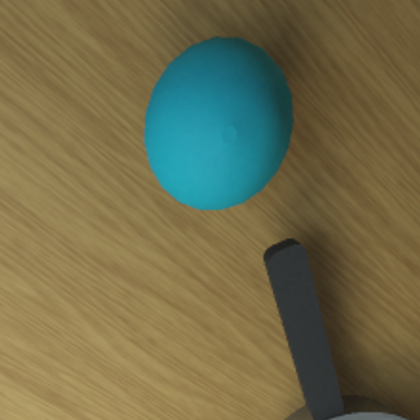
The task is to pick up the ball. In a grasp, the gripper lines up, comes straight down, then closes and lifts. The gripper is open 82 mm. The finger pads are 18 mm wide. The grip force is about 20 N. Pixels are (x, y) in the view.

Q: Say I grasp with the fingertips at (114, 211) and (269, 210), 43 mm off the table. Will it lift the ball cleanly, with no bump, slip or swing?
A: No
